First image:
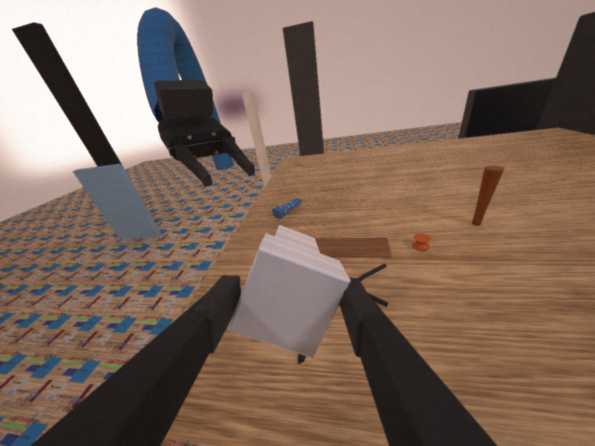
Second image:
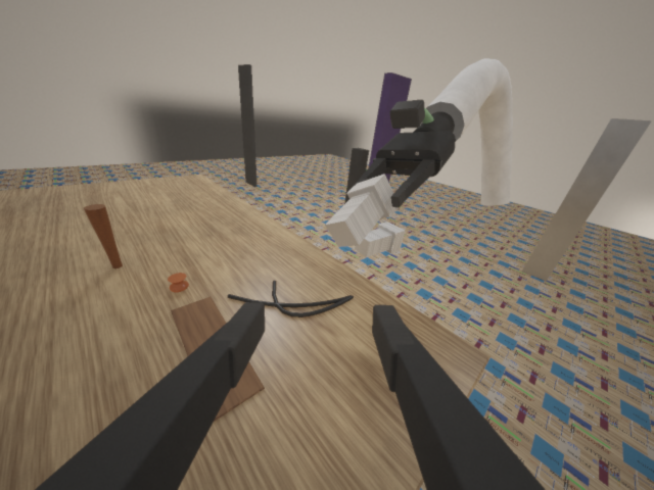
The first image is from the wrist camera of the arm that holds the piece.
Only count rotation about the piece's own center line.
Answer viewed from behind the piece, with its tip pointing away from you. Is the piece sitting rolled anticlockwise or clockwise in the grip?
clockwise
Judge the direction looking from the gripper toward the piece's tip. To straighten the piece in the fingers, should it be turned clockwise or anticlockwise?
anticlockwise
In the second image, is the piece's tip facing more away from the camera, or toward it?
toward
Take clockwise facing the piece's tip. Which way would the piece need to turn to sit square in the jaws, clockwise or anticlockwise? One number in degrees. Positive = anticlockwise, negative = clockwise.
-21.0
